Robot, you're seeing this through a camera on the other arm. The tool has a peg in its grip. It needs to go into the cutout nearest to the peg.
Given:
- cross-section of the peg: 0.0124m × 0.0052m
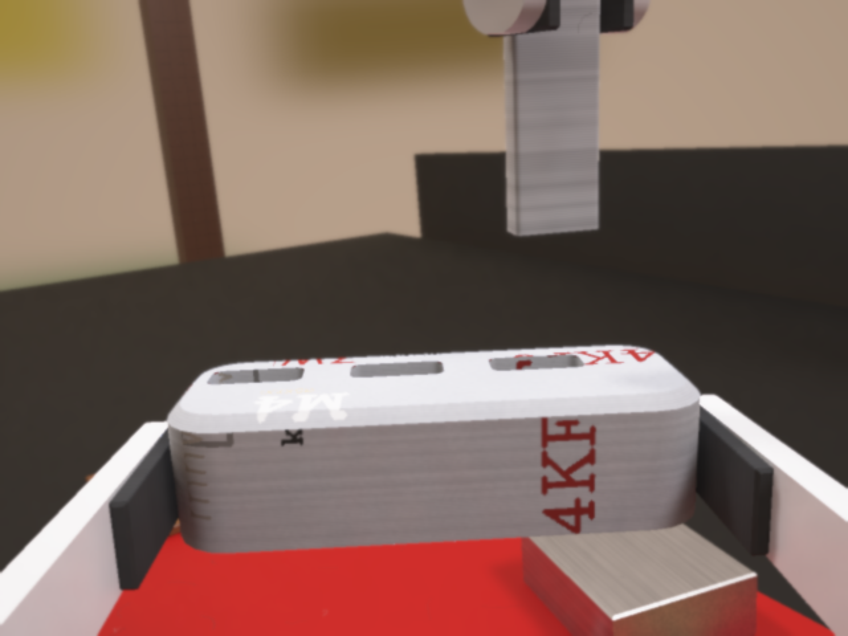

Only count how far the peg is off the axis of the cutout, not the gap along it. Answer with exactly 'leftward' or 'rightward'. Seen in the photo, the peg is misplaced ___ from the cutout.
rightward

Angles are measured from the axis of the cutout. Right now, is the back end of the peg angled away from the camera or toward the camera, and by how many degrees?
Toward the camera, 2 degrees

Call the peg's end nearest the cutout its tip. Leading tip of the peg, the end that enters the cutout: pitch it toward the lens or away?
Toward the lens

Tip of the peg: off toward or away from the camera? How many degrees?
Away, 2°
